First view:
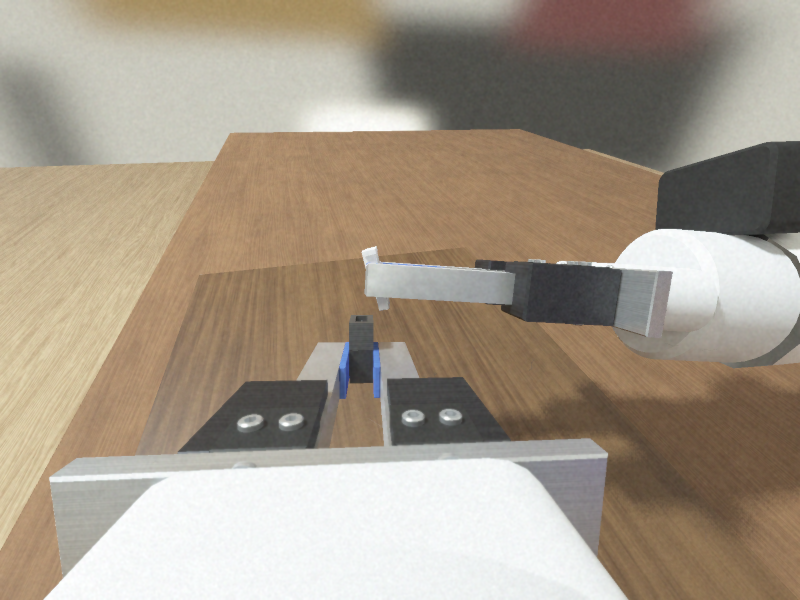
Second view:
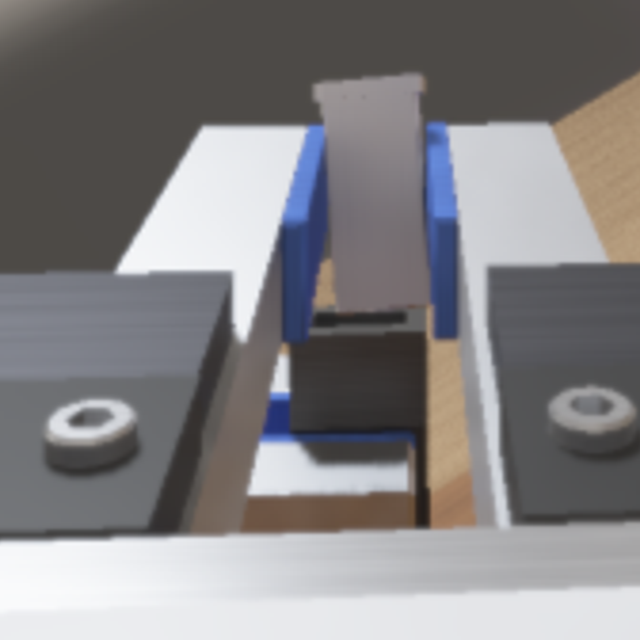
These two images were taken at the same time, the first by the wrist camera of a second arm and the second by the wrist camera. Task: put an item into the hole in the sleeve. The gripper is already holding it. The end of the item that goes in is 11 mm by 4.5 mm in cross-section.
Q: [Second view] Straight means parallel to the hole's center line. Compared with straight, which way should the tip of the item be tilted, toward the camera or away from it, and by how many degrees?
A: Away from the camera, 14.7°
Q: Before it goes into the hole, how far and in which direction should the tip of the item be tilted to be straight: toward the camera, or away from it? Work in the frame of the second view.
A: 14.7° away from the camera
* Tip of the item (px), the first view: (384, 306)
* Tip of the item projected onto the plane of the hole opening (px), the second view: (386, 348)
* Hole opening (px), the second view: (359, 318)
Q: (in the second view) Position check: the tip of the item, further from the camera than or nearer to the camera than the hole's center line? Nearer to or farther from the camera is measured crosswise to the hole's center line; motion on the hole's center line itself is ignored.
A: Nearer
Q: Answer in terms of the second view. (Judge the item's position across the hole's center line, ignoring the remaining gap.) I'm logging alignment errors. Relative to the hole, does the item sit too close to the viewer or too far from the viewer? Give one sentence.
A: It sits too close to the viewer.
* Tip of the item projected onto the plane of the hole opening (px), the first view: (384, 317)
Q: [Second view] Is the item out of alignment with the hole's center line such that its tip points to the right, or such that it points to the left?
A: Right
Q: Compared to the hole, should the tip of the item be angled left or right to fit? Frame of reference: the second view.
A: Left.
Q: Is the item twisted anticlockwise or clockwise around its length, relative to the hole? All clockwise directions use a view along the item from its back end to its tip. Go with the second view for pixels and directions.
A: Clockwise
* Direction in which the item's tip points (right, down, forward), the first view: [0.23, 0.94, 0.23]
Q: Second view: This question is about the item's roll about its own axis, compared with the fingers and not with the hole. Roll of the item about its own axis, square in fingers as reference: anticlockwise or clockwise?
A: Clockwise
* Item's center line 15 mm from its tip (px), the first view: (376, 274)
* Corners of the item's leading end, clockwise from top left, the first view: (380, 304), (390, 302), (389, 308), (379, 311)
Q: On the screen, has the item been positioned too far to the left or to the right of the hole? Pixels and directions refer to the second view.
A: It has been positioned too far to the right.
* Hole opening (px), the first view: (361, 318)
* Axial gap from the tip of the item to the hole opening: 5 mm
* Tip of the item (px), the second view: (385, 308)
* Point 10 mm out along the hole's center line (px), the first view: (361, 295)
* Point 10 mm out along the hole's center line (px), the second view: (358, 237)
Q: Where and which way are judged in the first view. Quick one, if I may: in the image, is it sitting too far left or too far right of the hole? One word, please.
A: right
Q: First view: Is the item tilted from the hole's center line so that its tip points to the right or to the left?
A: Right
